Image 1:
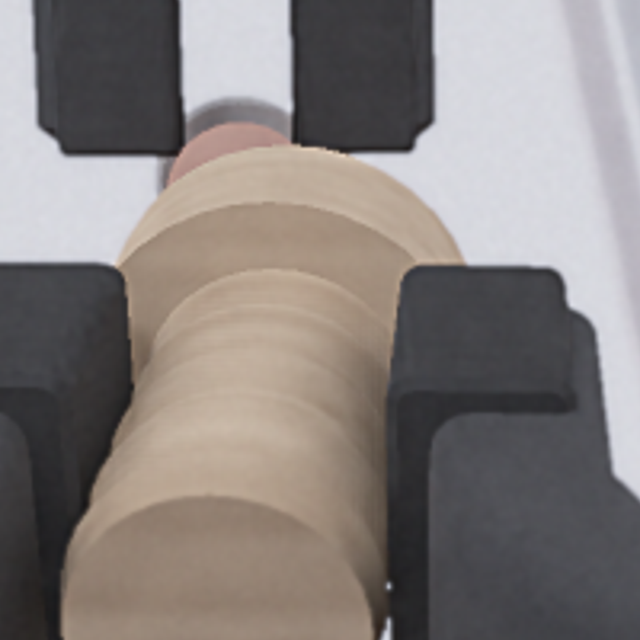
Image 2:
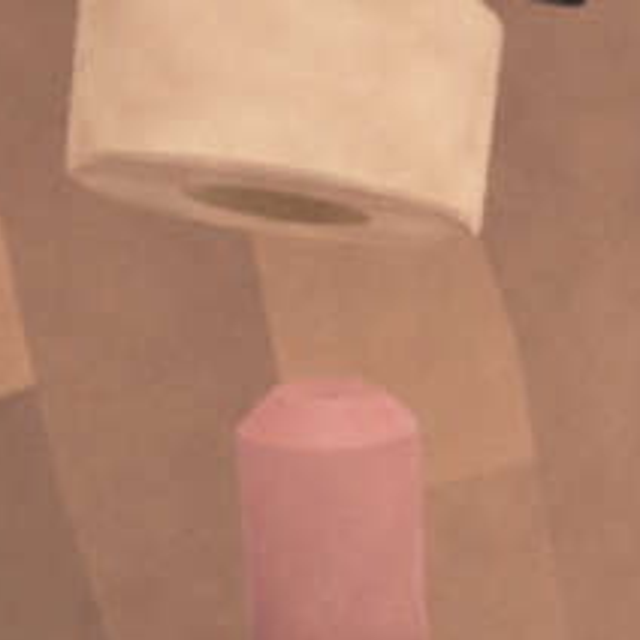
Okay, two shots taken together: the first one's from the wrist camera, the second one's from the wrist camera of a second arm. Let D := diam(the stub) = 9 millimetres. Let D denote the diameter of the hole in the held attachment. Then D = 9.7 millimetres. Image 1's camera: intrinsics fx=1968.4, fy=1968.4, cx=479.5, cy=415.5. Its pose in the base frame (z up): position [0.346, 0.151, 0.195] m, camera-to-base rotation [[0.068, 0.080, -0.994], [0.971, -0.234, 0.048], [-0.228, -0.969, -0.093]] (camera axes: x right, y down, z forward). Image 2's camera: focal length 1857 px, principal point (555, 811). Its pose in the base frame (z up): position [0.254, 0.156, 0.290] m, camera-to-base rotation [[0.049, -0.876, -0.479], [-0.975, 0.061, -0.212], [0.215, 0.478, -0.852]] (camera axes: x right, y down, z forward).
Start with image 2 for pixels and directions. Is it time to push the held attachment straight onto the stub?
No. Tilt the held attachment's rear end 9° to the left and 15° nearer to the camera, pivoting on its leading end. Move the held attachment 2 mm to the right and 7 mm nearer to the camera. Then push it straight on.
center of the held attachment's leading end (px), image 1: (295, 321)
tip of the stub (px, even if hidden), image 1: (241, 198)
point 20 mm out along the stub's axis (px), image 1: (243, 213)
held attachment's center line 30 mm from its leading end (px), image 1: (229, 585)
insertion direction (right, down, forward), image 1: [-0.12, -0.14, 0.98]
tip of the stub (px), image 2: (325, 388)
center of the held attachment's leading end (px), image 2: (276, 206)
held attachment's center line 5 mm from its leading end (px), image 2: (286, 104)
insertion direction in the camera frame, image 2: [0.00, 0.91, 0.42]
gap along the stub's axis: 8 mm
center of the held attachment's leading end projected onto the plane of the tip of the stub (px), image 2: (286, 362)
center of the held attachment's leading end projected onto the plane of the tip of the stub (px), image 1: (291, 309)
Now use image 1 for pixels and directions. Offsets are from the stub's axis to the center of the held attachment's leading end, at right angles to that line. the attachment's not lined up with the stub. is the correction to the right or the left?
to the left
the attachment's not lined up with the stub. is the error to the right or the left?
to the right
